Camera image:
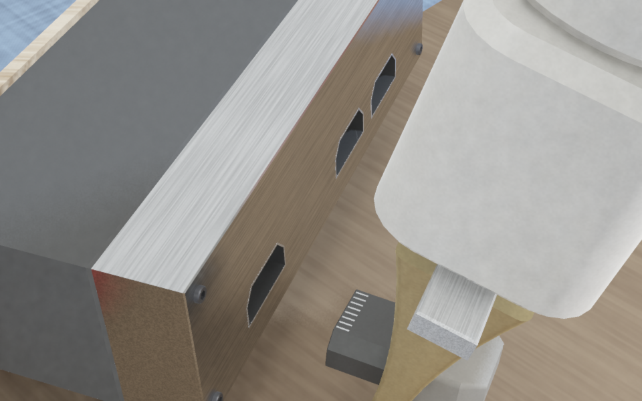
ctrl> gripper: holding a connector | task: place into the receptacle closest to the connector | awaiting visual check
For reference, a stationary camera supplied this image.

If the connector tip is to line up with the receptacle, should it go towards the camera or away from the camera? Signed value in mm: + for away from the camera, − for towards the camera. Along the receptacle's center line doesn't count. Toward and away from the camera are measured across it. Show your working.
Tip at [343, 322], receptacle at [266, 279]
Gap along the axis ≈ 21.8 mm
Pushed straight in, it lands at [268, 303]
Its miss has a component of 8.3 px away from the camera
Scale that way ≈ 1.2 px/mm
Offset = 8.3 / 1.2 = 6.9 mm
Answer: -6.9

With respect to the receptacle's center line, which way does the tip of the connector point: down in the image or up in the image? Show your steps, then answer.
Tip at [343, 322]
30 mm back along its center line: [449, 359]
If it were straight, that would be at [451, 350]
The difference has a component of 9.4 px down in the image
At about 3.85 px/mm, that's 9.4 / 3.85 = 2.4 mm
Its rear end leans asin(2.4 / 30) = 5° that way, so its tip points up in the image
Answer: Up

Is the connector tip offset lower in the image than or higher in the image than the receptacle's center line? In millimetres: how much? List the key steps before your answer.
Tip at [343, 322], receptacle at [266, 279]
Gap along the axis ≈ 21.8 mm
Pushed straight in, it lands at [268, 303]
Its miss has a component of 21.8 px down in the image
Scale that way ≈ 3.69 px/mm
Offset = 21.8 / 3.69 = 5.9 mm
Answer: 5.9 mm lower

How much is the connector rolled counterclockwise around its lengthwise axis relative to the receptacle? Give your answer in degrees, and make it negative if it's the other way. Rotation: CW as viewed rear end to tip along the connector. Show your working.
Across its tip, its midline runs from [326, 351] to [358, 294]
Matched to the receptacle, that would run from [326, 353] to [358, 292]
So it's rolled about 4° clockwise
Answer: -4

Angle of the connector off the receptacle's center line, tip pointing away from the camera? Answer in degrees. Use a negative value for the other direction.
-3

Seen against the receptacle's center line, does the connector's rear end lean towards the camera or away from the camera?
Away
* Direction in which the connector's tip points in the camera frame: [-0.92, -0.30, 0.25]
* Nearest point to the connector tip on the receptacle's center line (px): [341, 299]
